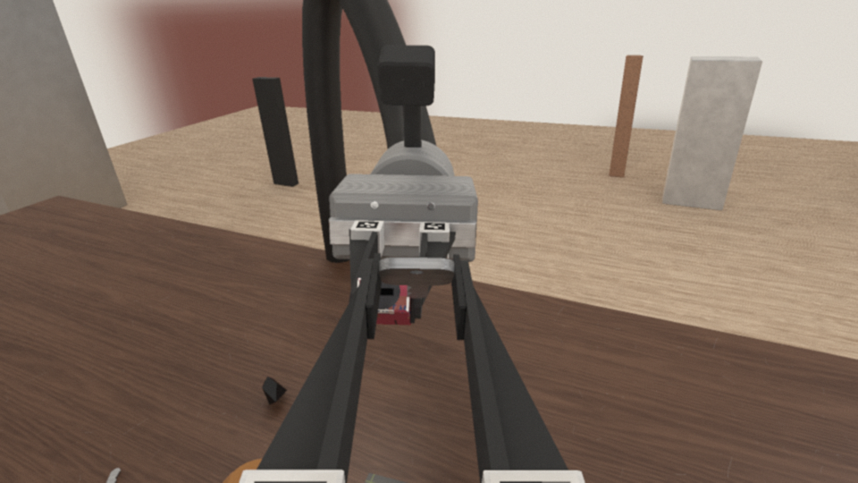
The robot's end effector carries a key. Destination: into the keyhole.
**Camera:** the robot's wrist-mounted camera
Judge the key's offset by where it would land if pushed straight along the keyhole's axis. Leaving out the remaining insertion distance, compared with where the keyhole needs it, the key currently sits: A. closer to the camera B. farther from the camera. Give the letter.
A

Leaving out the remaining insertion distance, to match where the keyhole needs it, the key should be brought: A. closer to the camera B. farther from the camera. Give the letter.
B

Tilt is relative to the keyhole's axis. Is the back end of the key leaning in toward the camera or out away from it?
toward

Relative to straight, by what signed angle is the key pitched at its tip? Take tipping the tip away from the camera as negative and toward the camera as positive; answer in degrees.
-4°

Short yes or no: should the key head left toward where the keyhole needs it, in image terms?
Yes

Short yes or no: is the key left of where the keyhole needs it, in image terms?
No
